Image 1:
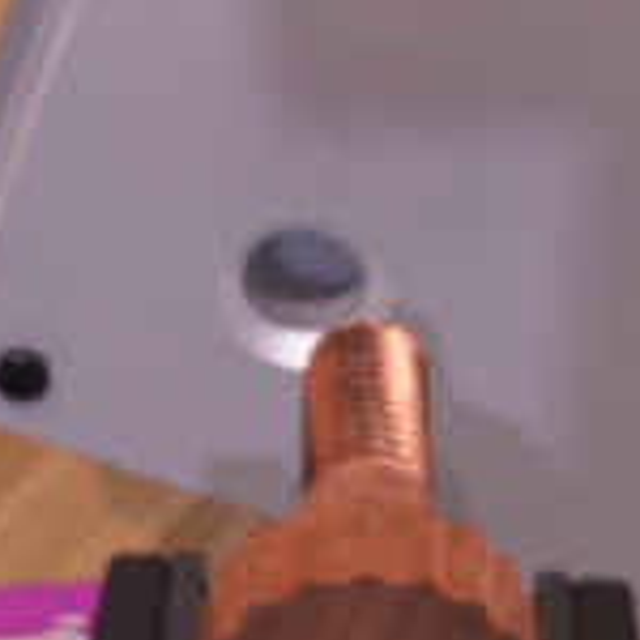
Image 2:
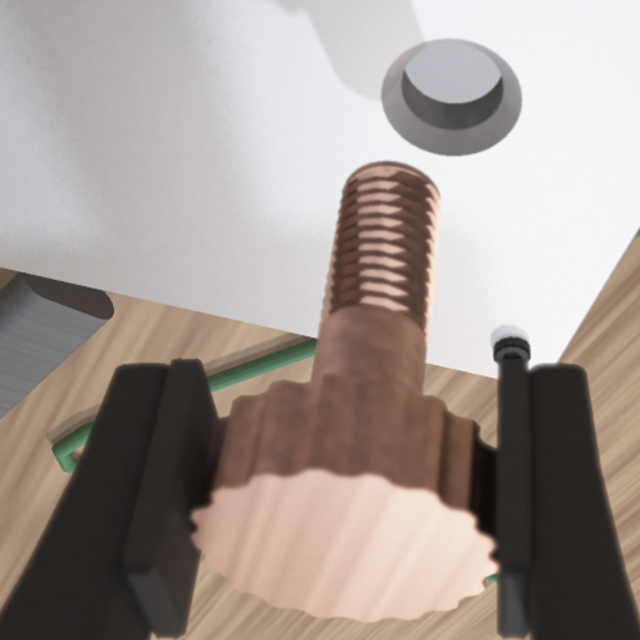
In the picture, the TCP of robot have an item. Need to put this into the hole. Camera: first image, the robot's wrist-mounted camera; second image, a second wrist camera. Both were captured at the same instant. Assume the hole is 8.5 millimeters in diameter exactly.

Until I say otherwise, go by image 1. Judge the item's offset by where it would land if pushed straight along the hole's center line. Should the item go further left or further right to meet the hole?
left
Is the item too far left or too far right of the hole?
right
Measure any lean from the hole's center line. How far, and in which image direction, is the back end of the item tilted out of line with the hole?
2° to the right
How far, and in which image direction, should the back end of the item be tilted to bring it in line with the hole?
2° to the left
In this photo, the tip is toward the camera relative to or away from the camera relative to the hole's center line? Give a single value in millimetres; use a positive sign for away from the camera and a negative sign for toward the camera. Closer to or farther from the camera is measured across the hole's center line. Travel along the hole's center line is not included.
-1.7
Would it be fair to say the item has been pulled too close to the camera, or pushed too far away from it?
pulled
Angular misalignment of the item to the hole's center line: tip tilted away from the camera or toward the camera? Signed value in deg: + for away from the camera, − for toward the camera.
+1
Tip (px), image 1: (365, 367)
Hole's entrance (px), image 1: (302, 296)
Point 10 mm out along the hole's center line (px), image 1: (294, 386)
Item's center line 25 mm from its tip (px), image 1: (367, 624)
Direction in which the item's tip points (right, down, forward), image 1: [-0.05, -0.67, 0.74]
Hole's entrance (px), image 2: (452, 100)
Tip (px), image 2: (392, 196)
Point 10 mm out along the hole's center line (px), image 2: (448, 184)
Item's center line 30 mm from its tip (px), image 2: (348, 527)
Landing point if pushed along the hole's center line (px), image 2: (399, 116)
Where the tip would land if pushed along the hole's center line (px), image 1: (370, 280)
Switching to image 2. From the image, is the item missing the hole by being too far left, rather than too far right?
Yes
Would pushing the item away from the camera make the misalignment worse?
Yes
